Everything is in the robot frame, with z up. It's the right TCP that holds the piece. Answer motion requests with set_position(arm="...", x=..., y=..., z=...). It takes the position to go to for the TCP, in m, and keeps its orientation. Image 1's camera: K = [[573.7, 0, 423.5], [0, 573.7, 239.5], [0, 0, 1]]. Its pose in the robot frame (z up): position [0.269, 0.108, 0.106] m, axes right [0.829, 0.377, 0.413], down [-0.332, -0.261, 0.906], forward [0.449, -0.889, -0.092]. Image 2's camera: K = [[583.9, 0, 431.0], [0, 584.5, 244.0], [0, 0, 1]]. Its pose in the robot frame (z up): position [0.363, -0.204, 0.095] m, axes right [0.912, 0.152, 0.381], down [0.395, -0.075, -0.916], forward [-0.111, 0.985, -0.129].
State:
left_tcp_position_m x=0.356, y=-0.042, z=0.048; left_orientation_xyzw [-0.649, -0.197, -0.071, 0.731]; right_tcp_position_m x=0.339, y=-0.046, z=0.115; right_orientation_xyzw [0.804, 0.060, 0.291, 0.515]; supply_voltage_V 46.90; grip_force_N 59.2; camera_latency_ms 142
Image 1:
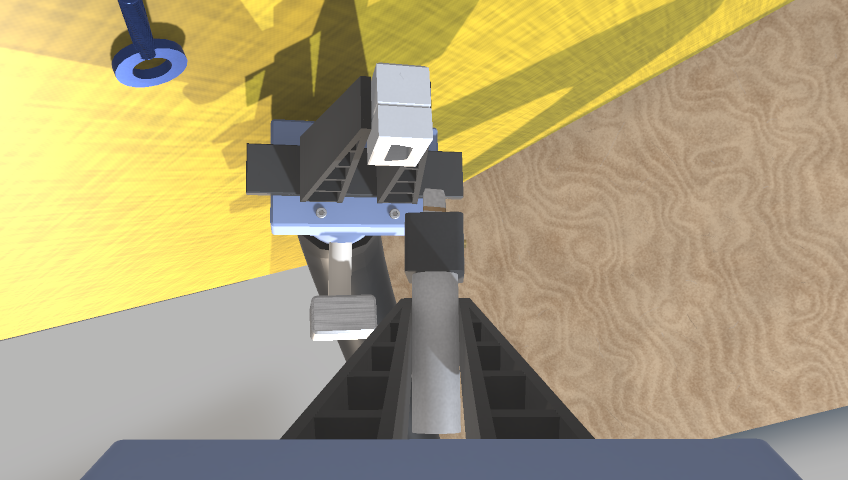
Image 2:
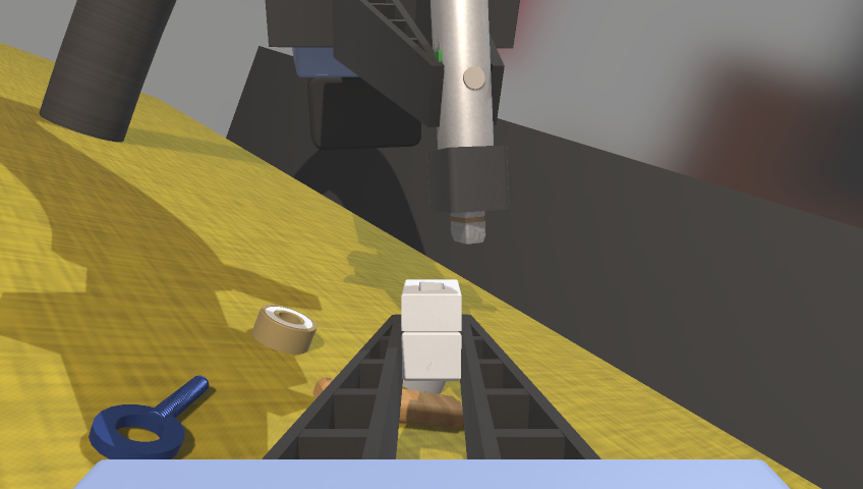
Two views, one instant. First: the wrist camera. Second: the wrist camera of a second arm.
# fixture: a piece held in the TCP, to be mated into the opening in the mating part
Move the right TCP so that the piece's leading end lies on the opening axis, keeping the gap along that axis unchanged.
set_position(arm="right", x=0.329, y=-0.047, z=0.111)

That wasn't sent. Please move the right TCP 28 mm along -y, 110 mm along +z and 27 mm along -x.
set_position(arm="right", x=0.312, y=-0.074, z=0.225)
